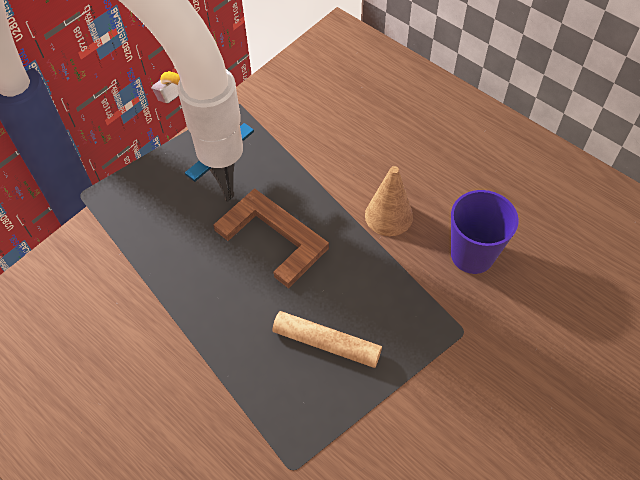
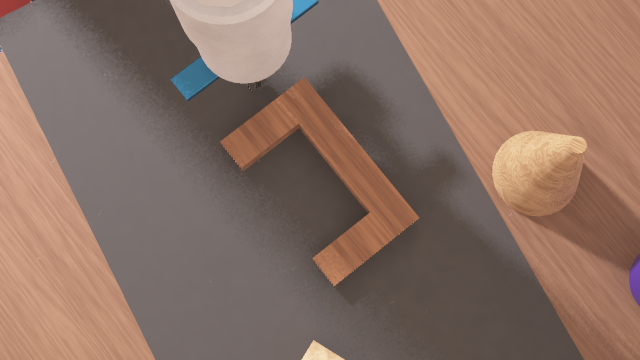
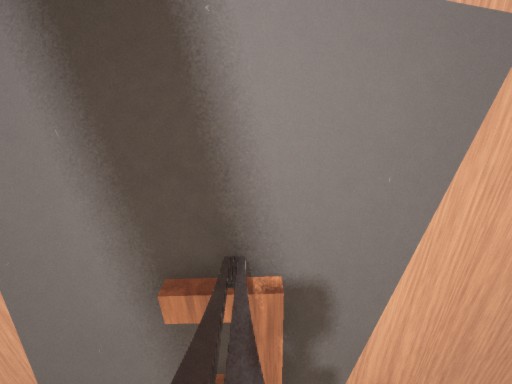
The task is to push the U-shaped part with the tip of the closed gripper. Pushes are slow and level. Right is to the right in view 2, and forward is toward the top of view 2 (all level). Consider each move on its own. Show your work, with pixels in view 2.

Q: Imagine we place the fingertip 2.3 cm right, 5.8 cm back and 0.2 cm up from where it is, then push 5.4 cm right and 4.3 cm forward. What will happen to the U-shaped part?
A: Center of mass: [328, 173]
Path: [286, 155] to [354, 102]
Looking along the push, its line passes 3.2 cm left of the center of mass.
Pushing on the left turns it clockwise.
Answer: It slides, and turns clockwise by about 30° (seen from above).

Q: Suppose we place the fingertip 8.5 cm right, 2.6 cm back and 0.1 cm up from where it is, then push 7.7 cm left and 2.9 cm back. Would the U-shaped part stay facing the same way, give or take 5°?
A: Center of mass: [328, 173]
Path: [364, 115] to [266, 151]
Looking along the push, its line passes 3.4 cm right of the center of mass.
Pushing on the right turns it counterclockwise.
Answer: No

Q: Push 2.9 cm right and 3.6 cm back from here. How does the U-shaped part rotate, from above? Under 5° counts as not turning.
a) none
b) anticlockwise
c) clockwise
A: Center of mass: [328, 173]
Path: [257, 85] to [293, 129]
The line of the push goes through the center of mass.
That leaves almost no lever to turn it.
Answer: a
